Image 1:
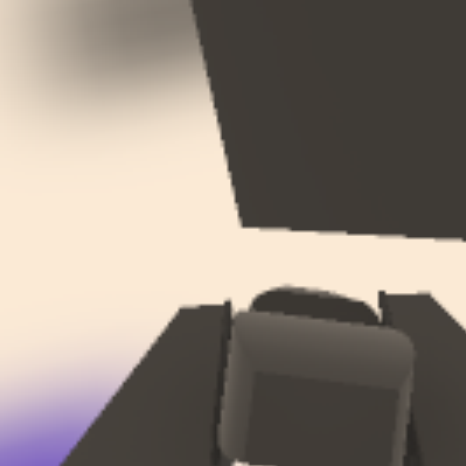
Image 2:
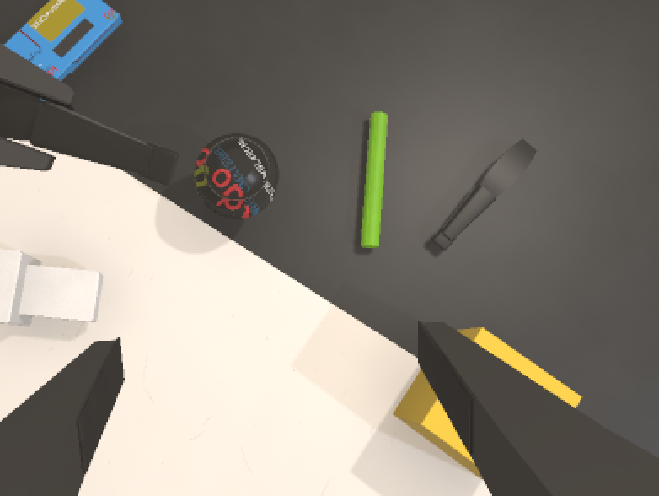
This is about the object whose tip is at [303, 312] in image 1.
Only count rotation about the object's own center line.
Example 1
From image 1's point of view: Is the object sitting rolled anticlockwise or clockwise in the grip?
Clockwise
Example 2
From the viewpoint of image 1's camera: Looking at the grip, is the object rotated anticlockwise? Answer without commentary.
No
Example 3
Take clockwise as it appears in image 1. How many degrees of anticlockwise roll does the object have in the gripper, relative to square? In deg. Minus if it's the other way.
-11
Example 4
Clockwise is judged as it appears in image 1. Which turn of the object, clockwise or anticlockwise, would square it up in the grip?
Anticlockwise
